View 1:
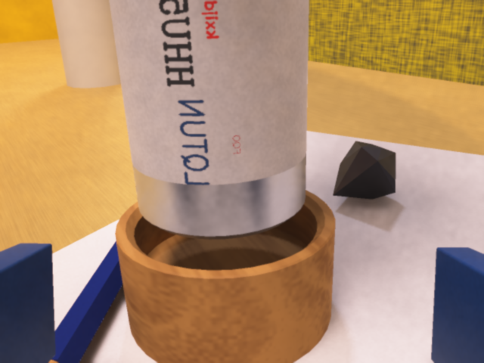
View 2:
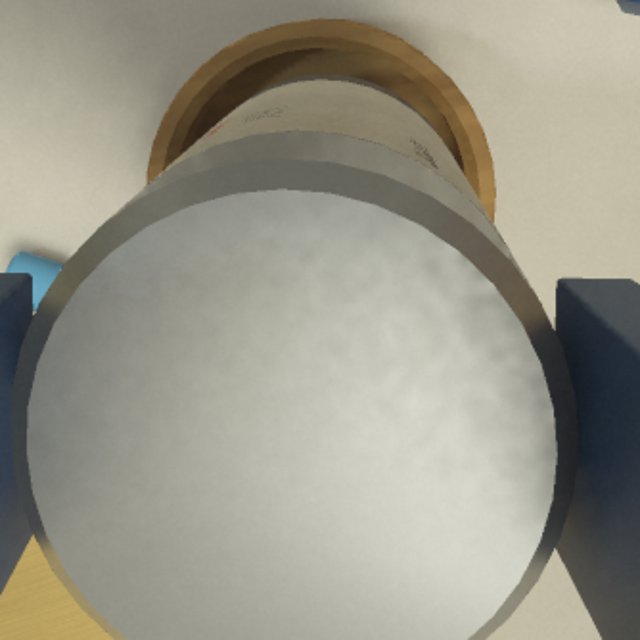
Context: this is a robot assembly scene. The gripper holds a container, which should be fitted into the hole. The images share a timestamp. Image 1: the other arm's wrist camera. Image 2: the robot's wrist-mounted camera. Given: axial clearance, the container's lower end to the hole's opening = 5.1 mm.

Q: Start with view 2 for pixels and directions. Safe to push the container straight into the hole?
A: Yes. It's lined up and straight, so guide it straight in.
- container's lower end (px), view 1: (222, 202)
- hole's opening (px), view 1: (225, 216)
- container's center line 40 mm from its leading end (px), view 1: (213, 49)
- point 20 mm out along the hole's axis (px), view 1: (221, 147)
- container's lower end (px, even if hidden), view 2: (325, 207)
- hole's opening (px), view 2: (318, 197)
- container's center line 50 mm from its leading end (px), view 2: (313, 287)
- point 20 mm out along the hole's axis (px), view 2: (312, 220)
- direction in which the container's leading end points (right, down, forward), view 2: [0.07, -0.13, 0.99]
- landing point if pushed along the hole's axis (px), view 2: (326, 202)
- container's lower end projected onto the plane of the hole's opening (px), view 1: (223, 218)
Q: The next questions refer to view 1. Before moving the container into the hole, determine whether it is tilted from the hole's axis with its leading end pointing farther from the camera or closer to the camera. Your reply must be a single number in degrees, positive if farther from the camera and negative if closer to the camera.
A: 1
